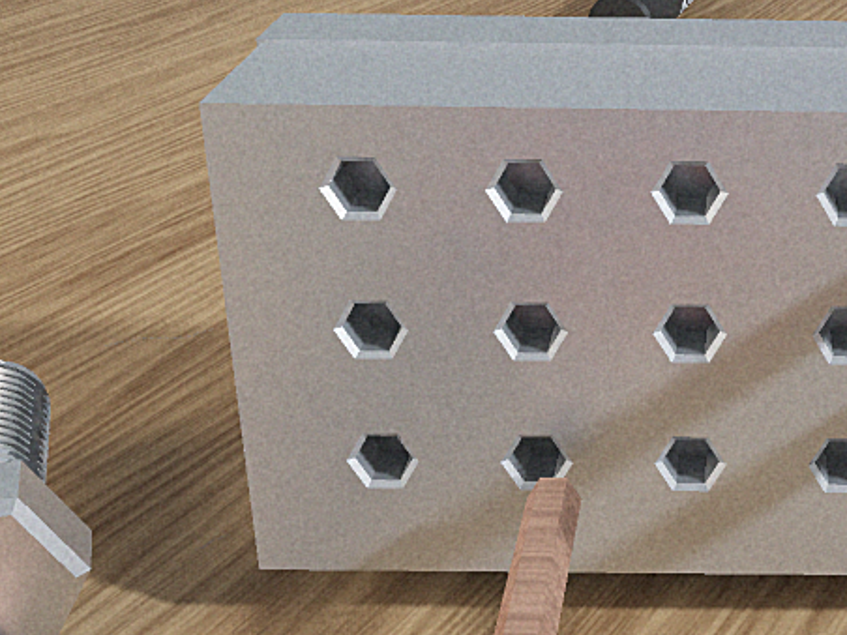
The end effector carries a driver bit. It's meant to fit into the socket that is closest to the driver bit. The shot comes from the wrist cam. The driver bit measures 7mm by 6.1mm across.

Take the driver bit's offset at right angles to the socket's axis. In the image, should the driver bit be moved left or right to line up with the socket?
Left
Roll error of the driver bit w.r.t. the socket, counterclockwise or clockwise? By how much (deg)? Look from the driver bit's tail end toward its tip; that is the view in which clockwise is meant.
0 deg
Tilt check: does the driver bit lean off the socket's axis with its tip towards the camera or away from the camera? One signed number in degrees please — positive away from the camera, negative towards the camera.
0
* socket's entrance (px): (536, 462)
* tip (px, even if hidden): (554, 496)
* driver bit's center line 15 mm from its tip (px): (541, 559)
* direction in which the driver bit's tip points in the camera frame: [-0.01, -0.41, 0.91]
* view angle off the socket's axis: 30 deg
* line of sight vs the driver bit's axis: 31 deg
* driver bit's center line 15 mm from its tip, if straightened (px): (541, 559)
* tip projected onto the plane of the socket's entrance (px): (561, 465)
